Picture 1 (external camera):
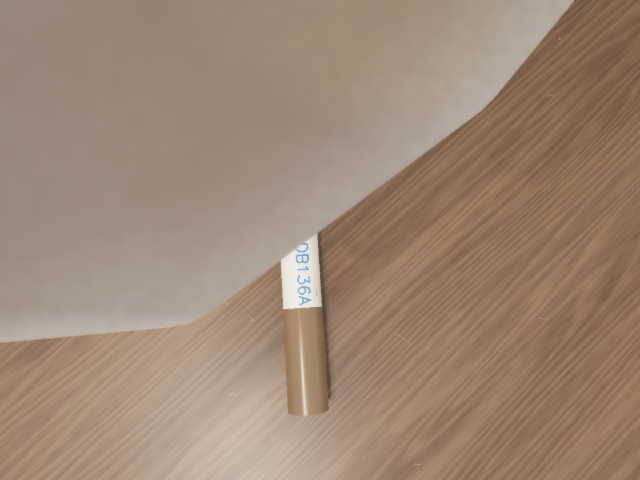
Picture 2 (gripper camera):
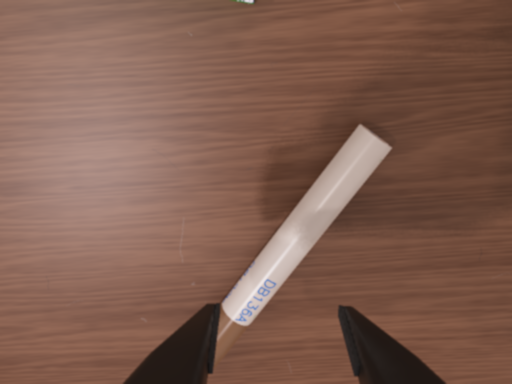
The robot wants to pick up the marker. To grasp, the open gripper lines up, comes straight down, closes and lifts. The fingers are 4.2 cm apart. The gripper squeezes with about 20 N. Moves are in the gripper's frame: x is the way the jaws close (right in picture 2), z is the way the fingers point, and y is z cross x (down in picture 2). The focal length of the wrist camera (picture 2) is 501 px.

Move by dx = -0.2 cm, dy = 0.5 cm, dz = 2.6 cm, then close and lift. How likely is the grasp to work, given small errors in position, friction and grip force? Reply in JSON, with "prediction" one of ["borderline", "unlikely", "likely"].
{"prediction": "unlikely"}
